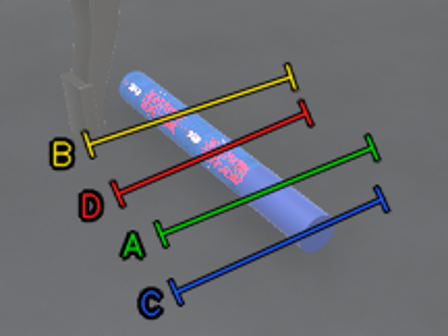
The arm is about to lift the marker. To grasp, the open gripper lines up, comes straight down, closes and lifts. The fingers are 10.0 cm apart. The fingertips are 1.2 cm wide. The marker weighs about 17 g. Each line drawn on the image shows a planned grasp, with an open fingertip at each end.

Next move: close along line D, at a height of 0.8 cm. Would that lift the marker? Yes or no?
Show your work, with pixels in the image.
Open fingertips: (117, 194) and (306, 113)
Way in: clear.
The fingers overlap it by 0.8 cm from their tips.
Width at the pads: 1.6 cm
Once gripped, the pads press on it about 5° from head-on.
Weight: about 17 g
Center of mass: (214, 151), 0.1 cm horizontally from the middle of where it's gripped
The pads can hold that.
Answer: Yes
